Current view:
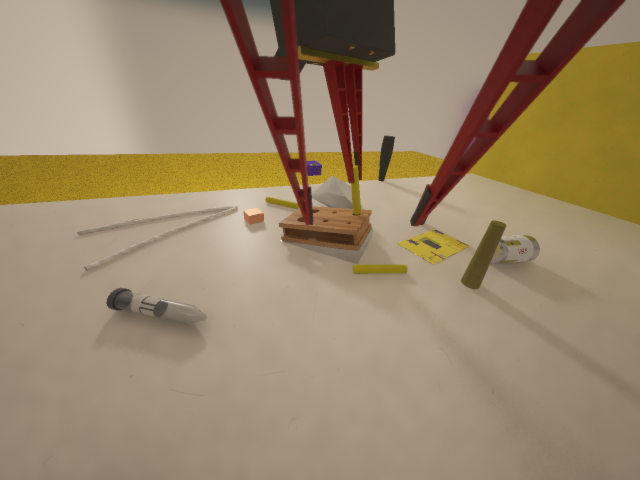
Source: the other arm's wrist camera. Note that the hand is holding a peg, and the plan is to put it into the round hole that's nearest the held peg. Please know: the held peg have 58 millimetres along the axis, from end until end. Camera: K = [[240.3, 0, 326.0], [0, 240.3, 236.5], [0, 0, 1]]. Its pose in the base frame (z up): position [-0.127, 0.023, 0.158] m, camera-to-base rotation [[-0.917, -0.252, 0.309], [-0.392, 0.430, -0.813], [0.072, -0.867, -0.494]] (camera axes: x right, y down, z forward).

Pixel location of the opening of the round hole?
(356, 214)
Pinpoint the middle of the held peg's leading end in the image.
(357, 212)
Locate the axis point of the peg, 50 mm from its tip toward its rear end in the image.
(354, 173)
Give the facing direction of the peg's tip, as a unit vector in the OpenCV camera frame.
[0.14, 0.86, 0.50]
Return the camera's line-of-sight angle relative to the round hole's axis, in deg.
69°
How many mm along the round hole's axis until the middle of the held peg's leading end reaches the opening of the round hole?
0.6 mm
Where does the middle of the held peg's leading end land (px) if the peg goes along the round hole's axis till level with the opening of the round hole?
(357, 213)
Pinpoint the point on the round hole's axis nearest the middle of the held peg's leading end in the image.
(356, 213)
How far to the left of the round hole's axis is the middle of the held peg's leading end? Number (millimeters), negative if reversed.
-1.3
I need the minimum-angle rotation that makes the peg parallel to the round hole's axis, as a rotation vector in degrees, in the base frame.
[5, -1, -1]
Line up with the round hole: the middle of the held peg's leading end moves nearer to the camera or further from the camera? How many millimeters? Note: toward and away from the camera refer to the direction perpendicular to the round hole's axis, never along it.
Hard to tell from this view: probably between 8.0 mm nearer and 7.0 mm further. A closer look or another angle would help.
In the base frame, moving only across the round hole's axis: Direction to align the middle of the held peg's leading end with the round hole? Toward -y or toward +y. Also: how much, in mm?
Hard to tell from this view: probably between 0.0 mm and 12.0 mm +y. A closer look or another angle would help.
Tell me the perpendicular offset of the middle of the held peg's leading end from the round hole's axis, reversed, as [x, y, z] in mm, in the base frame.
[0.6, 2.3, -0.1]
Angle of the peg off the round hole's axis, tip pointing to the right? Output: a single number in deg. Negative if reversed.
+3
